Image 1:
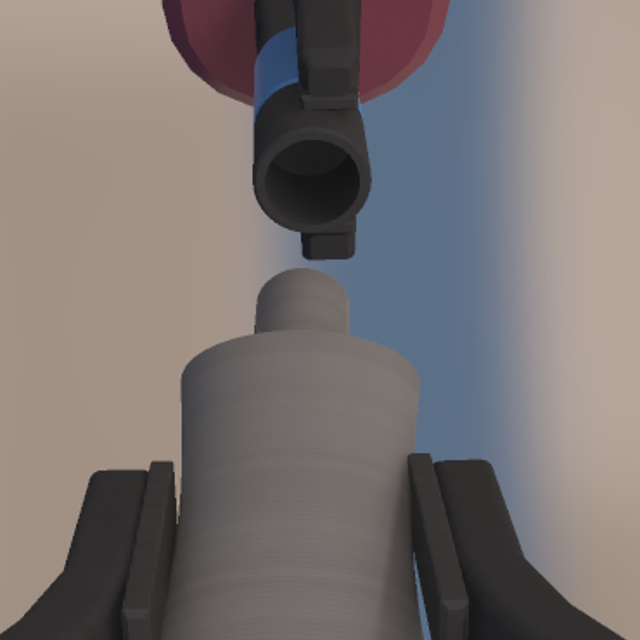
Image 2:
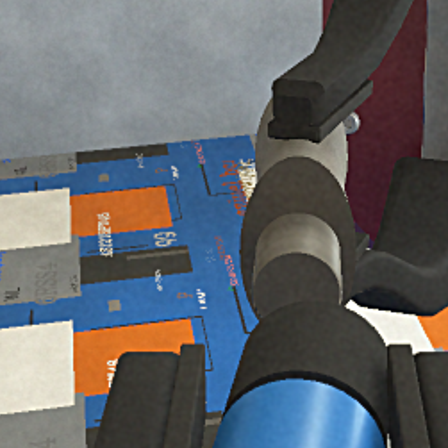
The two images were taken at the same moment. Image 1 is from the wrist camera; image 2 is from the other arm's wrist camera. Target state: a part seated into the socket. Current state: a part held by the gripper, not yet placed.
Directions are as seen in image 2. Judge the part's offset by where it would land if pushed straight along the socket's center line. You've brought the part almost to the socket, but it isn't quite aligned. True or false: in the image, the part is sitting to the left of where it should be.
True

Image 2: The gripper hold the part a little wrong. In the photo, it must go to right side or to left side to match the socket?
Right side

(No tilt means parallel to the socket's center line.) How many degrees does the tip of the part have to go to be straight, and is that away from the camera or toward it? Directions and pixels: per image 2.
4°, away from the camera

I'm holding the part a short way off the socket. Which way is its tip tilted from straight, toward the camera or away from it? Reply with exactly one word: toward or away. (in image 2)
toward

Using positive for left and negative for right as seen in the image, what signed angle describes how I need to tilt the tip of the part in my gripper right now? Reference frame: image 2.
5°

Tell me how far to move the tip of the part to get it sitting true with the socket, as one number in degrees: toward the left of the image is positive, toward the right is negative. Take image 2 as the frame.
5°

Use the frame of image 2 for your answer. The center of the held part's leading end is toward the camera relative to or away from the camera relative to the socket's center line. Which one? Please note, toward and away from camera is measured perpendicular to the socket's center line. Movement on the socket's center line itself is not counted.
away

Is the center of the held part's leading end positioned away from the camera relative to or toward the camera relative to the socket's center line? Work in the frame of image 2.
away
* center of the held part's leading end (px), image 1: x=302, y=303
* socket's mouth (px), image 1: x=312, y=183
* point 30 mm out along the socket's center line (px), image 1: x=322, y=320
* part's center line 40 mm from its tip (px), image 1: x=291, y=593
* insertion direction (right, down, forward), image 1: [-0.01, -0.55, 0.83]
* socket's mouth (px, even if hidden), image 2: x=316, y=367
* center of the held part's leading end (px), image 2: x=296, y=293
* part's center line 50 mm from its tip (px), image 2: x=300, y=168
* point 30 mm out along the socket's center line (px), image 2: x=339, y=247
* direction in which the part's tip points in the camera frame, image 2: [-0.01, 0.28, -0.96]
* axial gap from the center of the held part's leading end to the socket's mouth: 20 mm
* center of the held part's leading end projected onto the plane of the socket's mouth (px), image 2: x=274, y=382
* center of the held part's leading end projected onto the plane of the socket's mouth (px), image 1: x=298, y=213

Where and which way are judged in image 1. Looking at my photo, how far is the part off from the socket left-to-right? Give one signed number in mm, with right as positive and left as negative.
-2 mm

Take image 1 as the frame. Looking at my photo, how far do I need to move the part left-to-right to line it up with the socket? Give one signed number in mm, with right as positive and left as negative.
+2 mm

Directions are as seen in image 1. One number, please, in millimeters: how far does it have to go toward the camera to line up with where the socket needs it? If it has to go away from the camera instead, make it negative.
+4 mm
